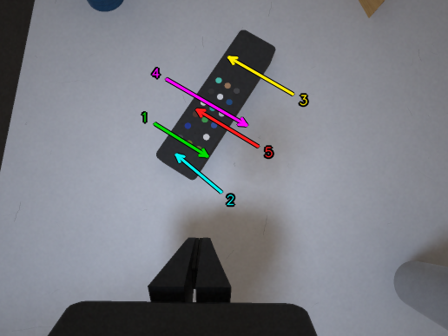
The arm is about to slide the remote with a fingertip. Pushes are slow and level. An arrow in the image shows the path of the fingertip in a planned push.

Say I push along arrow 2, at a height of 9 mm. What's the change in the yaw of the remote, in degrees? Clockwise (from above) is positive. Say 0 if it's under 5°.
19
